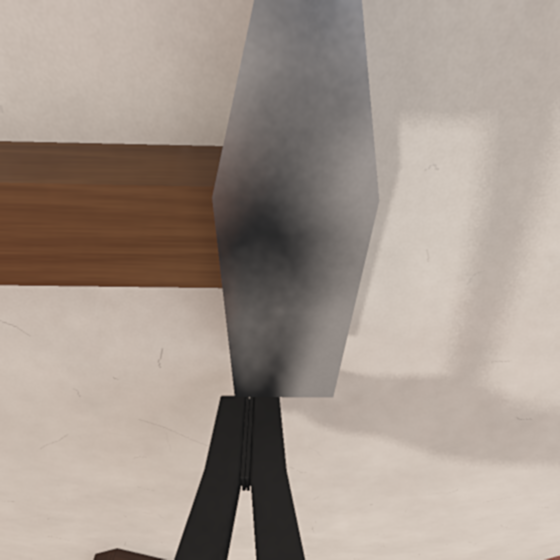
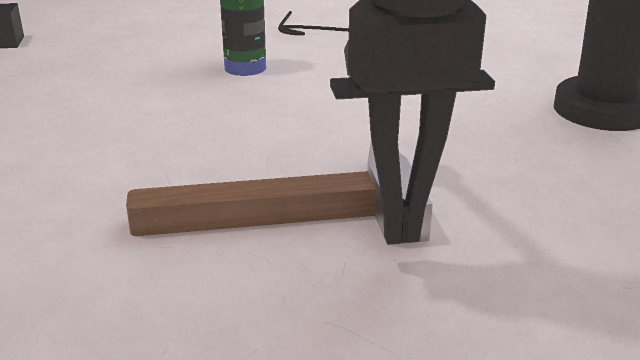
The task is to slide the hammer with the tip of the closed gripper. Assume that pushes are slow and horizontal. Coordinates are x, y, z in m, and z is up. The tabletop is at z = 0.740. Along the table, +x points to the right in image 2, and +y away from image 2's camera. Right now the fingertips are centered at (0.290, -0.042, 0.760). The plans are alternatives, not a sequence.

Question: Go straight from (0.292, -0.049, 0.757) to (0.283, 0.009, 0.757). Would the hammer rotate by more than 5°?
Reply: No.

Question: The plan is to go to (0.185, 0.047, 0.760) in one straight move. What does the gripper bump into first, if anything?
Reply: The hammer

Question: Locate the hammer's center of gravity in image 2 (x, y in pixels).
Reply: (380, 191)

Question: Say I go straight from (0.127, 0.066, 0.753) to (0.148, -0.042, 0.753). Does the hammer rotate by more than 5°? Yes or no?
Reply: Yes

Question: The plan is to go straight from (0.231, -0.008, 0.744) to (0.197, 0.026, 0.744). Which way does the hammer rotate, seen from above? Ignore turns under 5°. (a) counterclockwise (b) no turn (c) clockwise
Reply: c

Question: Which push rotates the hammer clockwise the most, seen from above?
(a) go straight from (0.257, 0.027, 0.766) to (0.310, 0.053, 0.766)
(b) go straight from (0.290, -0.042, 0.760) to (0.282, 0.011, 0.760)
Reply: (a)
